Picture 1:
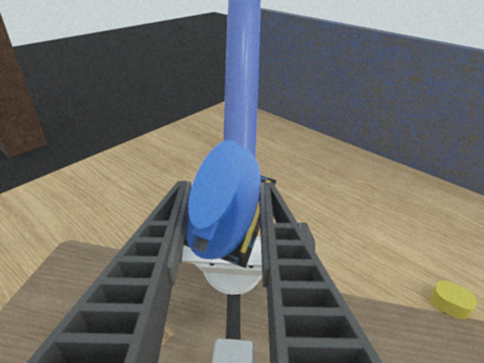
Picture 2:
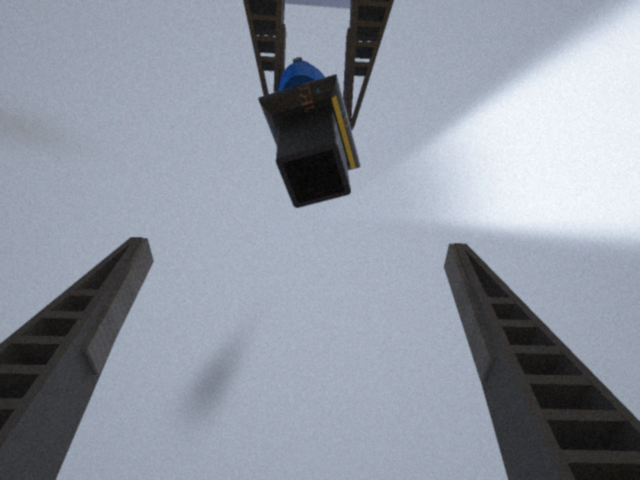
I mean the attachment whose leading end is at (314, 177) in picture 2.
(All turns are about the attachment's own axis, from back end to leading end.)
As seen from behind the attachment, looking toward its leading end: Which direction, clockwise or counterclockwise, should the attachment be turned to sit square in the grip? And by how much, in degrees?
Counterclockwise, 19°
